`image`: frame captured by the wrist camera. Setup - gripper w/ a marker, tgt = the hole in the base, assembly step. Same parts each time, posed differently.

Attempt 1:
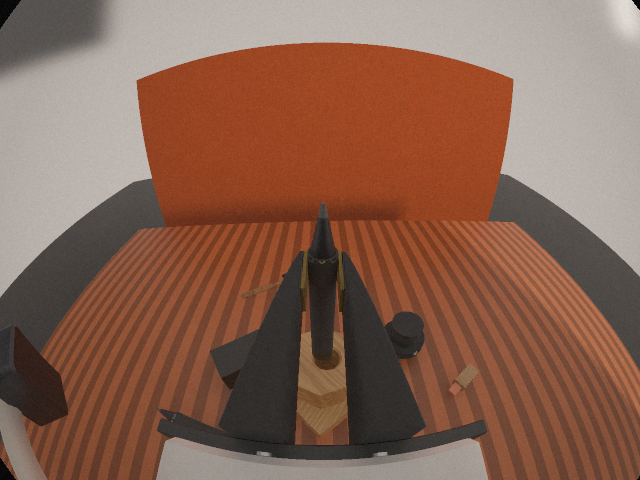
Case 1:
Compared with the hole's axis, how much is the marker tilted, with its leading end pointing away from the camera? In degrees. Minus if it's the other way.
0
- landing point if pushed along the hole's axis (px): [322, 357]
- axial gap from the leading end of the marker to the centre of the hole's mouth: 9.3 mm

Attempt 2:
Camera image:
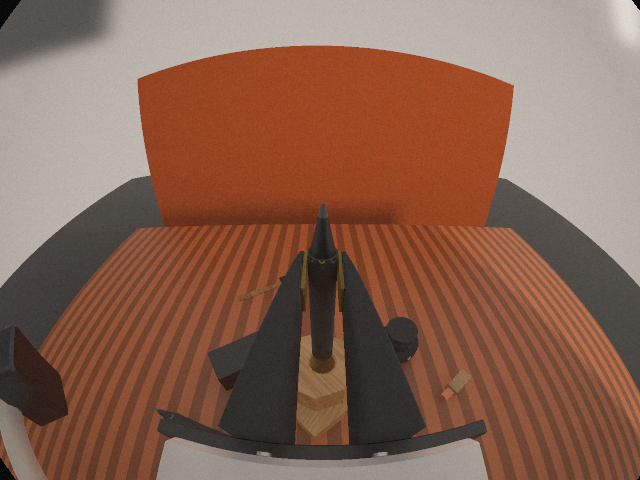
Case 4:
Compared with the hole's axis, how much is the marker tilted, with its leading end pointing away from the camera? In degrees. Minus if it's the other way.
0
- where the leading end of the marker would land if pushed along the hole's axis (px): [322, 361]
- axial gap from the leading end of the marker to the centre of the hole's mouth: 16.6 mm
